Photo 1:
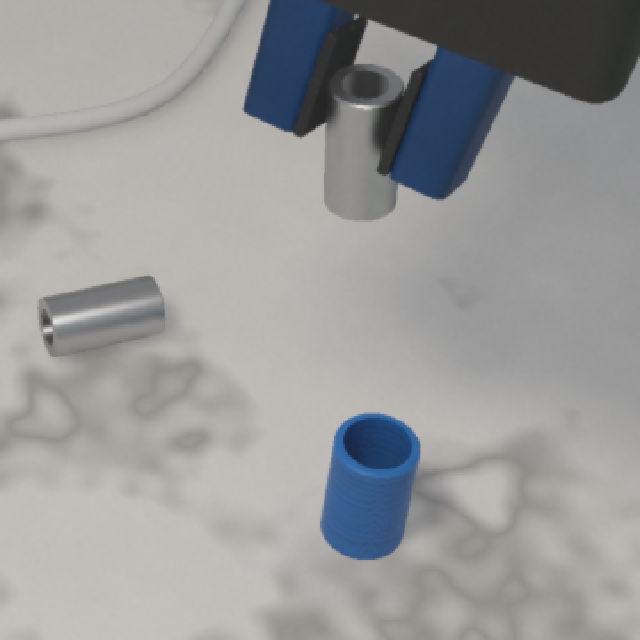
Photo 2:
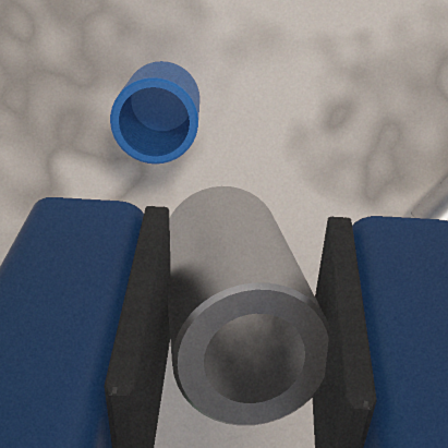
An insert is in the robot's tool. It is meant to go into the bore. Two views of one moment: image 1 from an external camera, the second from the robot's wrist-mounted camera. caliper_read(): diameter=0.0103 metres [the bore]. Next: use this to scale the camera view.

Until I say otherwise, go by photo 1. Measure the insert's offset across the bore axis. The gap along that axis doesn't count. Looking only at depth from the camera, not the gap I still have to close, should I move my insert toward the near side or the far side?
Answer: Toward the near side.

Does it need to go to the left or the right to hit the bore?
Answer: right

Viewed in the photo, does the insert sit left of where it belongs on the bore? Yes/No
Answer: Yes

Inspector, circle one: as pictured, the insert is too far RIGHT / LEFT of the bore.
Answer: Left

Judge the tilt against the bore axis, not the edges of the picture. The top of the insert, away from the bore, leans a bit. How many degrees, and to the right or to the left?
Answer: 5° to the left

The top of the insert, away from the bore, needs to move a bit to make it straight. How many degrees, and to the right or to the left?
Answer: 5° to the right

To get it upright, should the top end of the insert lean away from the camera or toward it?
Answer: toward

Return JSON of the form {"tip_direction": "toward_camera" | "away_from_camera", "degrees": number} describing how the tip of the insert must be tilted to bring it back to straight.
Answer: {"tip_direction": "away_from_camera", "degrees": 2}

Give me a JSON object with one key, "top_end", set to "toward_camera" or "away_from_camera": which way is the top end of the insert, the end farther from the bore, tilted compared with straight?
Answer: {"top_end": "away_from_camera"}
